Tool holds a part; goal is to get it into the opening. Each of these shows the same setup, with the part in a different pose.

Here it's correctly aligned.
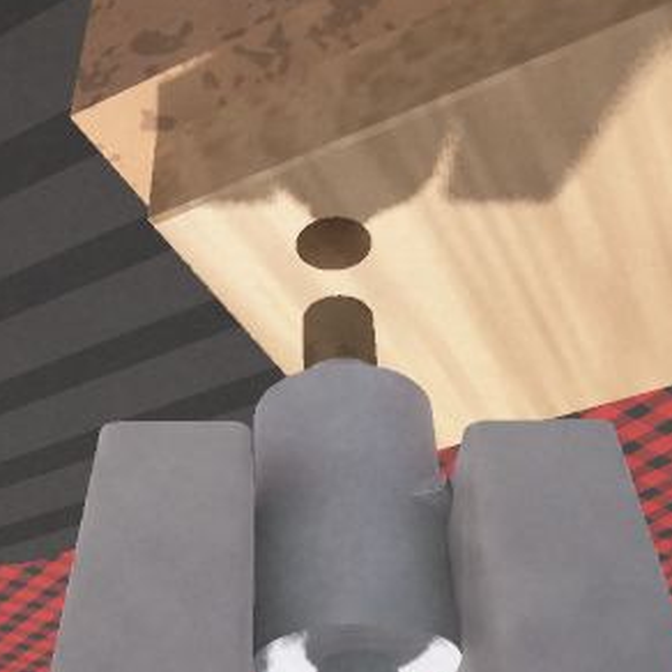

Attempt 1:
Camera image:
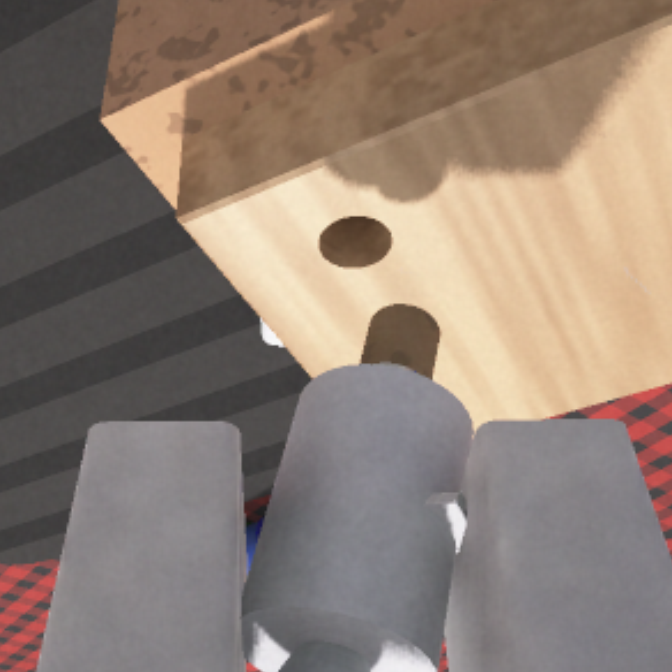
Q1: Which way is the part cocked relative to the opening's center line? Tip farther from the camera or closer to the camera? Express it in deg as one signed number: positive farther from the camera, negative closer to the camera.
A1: 4
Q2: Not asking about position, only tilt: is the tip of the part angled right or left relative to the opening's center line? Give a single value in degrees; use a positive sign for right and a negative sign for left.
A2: 14
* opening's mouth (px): [355, 243]
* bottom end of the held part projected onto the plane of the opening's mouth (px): [394, 231]
